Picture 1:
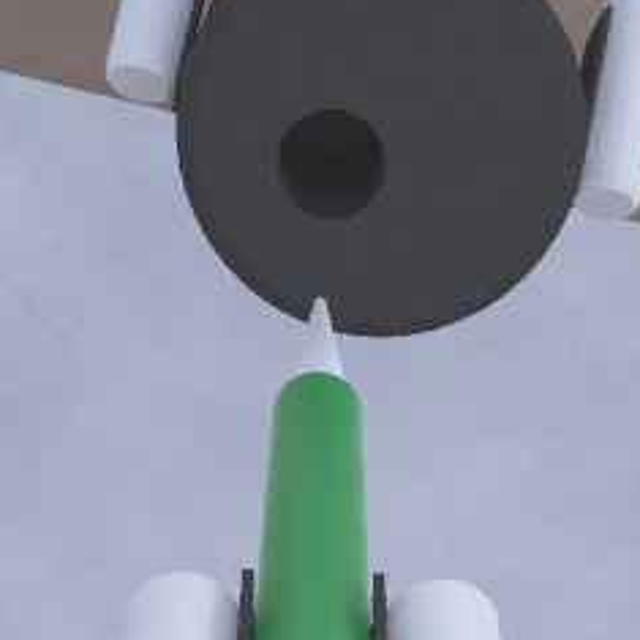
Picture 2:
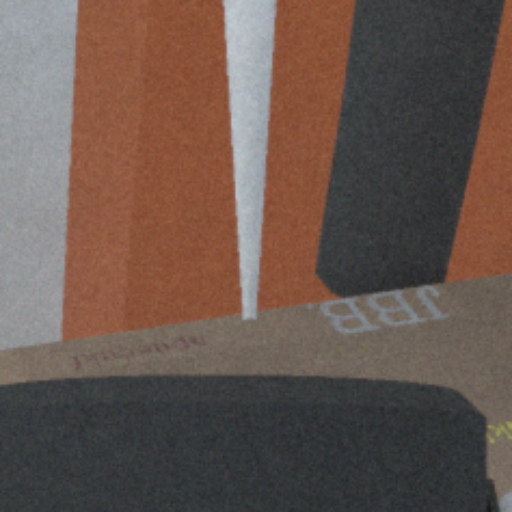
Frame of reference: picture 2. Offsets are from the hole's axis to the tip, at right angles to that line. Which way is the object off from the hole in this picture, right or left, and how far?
Left, 2.3 mm
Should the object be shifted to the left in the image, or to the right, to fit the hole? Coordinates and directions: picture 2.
It should be shifted to the right.
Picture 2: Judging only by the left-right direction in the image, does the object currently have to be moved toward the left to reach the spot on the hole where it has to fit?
No
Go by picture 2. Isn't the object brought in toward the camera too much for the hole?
No
